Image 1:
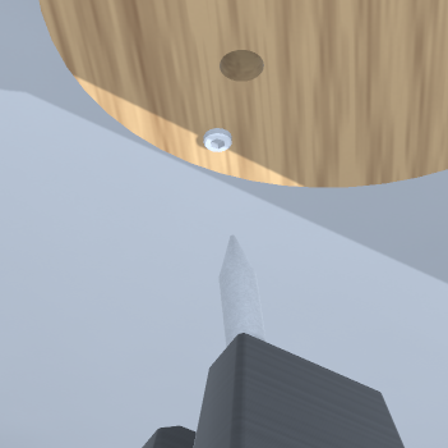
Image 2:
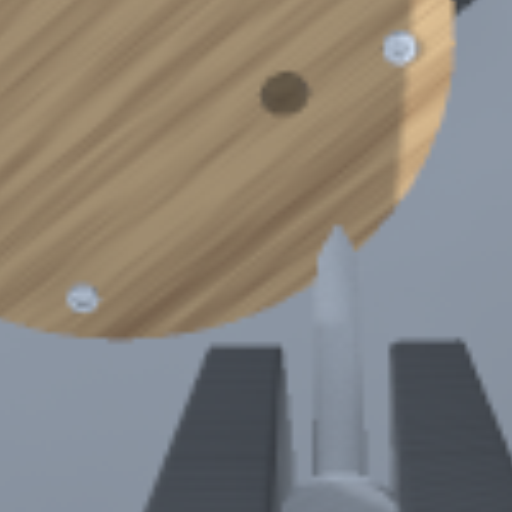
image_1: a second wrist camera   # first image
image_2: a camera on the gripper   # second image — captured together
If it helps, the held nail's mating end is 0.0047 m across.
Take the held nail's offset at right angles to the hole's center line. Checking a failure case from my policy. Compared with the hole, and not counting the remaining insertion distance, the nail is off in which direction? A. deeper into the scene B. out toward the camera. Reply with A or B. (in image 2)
A

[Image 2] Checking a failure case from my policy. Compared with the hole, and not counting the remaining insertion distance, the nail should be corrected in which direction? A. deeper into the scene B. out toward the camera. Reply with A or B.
B

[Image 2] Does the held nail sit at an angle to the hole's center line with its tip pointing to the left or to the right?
right

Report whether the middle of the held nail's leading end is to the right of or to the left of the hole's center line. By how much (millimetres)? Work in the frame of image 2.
right, 1.3 mm
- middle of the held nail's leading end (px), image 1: [232, 236]
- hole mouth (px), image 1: [241, 65]
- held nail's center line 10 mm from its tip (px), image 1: [239, 294]
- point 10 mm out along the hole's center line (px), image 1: [242, 115]
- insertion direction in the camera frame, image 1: [-0.04, -0.70, 0.71]
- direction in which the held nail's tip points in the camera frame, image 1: [-0.13, -0.58, 0.81]
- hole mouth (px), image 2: [284, 94]
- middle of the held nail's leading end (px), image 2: [338, 226]
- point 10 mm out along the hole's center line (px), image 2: [296, 131]
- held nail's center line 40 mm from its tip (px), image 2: [339, 487]
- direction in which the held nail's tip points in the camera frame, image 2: [-0.02, -0.42, 0.91]
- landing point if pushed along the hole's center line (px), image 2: [296, 98]
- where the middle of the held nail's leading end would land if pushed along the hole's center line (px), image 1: [231, 69]
